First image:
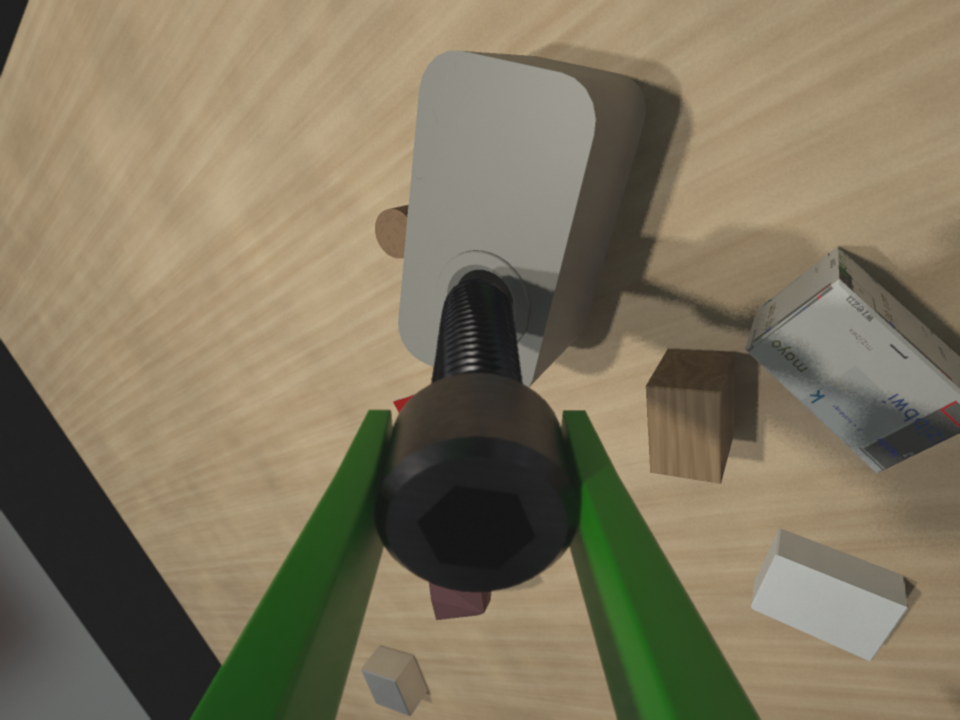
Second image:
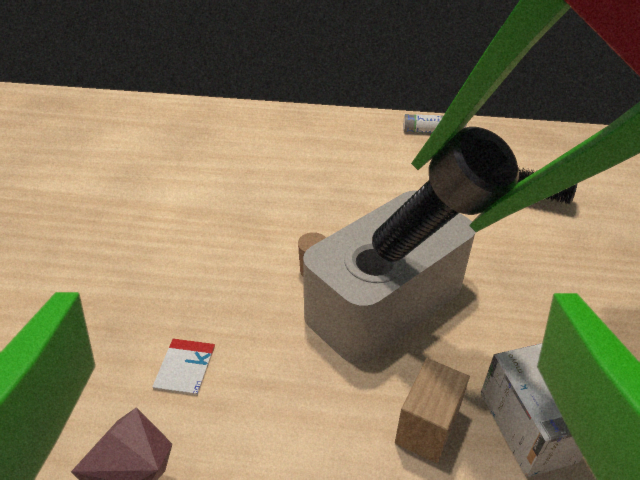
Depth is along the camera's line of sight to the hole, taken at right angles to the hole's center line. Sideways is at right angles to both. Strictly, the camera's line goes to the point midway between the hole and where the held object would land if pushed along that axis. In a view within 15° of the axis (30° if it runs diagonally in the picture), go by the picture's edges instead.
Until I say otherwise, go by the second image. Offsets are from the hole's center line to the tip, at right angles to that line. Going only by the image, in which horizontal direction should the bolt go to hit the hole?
Leftward

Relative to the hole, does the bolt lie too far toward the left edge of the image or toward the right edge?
It lies too far toward the right edge.

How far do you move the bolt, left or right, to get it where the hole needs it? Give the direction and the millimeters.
5.8 mm left

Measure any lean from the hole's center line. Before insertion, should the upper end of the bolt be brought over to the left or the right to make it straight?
left

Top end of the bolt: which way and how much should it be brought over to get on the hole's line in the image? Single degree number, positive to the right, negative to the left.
-25°

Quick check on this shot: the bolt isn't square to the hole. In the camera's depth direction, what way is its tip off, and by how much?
Away from the camera, 16°

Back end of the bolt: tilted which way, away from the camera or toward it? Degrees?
Toward the camera, 16°

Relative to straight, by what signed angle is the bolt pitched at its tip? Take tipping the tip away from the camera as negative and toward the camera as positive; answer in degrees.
-16°
